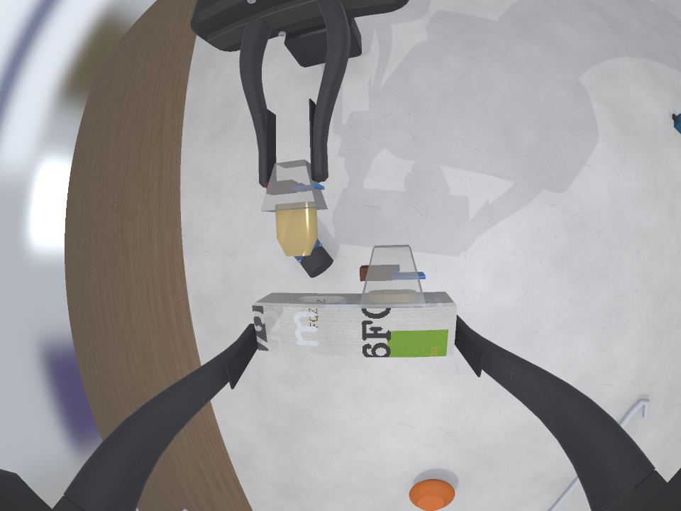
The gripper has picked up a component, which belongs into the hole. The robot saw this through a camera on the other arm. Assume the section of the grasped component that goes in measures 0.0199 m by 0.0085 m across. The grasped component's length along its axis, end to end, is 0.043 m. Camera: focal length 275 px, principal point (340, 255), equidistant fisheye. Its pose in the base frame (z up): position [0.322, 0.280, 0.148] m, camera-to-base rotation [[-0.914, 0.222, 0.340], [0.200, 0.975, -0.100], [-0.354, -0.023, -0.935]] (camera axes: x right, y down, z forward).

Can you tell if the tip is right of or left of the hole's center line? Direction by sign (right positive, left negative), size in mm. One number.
-9.0

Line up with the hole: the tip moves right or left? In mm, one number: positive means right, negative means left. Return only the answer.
9.0

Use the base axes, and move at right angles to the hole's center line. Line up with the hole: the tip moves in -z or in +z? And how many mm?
+z, 7.6 mm

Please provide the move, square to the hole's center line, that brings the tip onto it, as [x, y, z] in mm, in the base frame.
[-13.6, 4.1, 7.6]

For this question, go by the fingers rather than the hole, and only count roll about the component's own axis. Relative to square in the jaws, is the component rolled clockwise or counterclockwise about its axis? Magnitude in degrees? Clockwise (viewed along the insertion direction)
counterclockwise, 5°

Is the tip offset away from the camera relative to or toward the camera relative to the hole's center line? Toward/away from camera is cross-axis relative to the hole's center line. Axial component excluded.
away

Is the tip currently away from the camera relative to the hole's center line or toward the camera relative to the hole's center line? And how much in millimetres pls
away, 13.4 mm

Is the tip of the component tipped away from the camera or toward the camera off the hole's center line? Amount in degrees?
0°

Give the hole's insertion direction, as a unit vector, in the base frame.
[0.21, 0.97, -0.14]

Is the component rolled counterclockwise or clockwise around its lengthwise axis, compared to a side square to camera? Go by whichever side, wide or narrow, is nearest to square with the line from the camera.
clockwise

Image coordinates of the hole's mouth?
(321, 299)

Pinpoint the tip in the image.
(298, 255)

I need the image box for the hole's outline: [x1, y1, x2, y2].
[298, 296, 344, 302]

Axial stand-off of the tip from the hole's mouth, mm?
18.1 mm

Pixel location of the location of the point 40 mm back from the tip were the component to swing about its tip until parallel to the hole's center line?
(294, 170)

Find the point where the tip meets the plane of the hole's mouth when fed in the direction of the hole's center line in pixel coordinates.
(300, 293)
